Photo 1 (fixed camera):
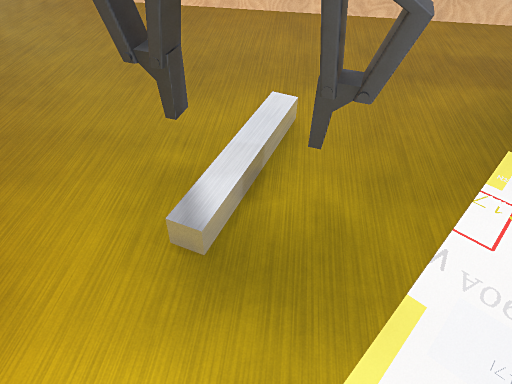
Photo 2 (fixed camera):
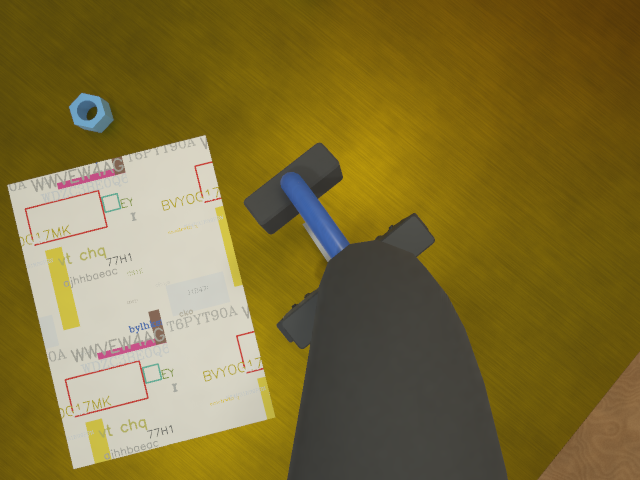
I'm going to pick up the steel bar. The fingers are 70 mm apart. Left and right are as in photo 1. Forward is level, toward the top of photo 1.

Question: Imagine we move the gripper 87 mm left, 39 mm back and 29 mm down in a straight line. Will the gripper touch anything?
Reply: Yes.
